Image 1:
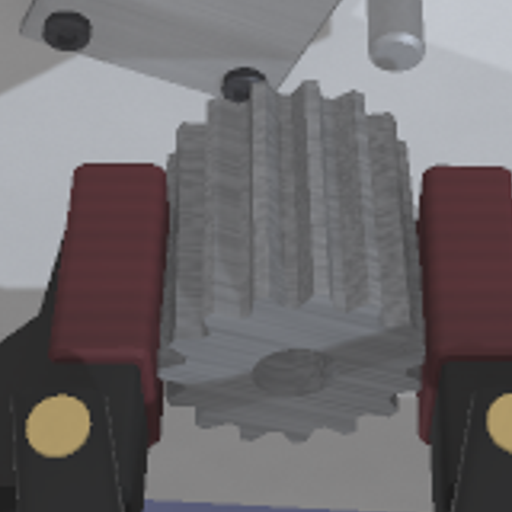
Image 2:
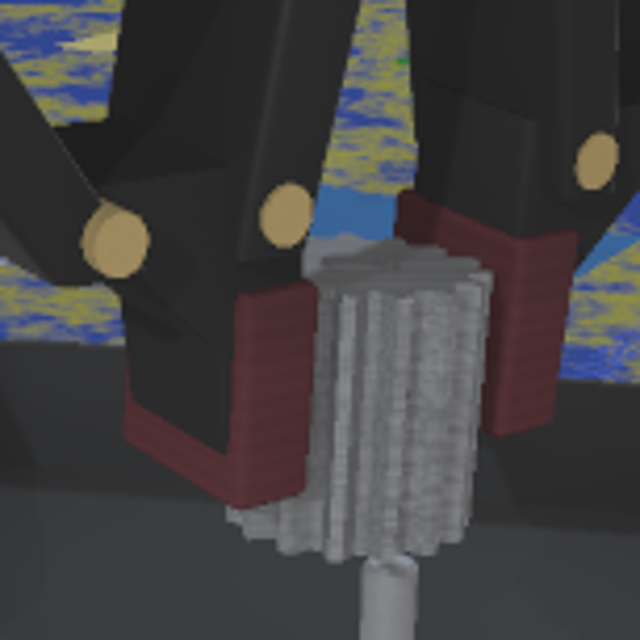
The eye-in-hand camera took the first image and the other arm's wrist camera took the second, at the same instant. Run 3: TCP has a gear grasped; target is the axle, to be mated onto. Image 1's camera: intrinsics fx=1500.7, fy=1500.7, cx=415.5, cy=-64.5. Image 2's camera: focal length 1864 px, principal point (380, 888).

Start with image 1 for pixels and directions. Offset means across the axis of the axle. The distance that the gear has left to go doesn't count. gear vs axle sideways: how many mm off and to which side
10 mm, left
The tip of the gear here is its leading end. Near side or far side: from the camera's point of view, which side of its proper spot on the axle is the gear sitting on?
Far side
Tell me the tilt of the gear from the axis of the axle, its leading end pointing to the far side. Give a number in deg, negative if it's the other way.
0
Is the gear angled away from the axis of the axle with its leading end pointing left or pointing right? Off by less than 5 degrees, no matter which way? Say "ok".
ok
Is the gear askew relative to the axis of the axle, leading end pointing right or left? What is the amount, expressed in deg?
Left, 2 degrees
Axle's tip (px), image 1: (397, 57)
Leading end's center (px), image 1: (288, 160)
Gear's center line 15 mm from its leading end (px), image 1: (292, 295)
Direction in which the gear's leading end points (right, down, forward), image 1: [-0.09, -0.67, 0.74]
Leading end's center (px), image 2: (347, 517)
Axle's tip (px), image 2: (390, 560)
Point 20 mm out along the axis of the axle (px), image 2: (400, 359)
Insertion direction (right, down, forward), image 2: [-0.04, 0.84, 0.55]
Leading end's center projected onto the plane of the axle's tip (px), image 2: (344, 603)
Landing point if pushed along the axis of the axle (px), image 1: (289, 90)
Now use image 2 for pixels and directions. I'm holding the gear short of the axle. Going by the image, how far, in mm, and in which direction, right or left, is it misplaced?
4 mm, left
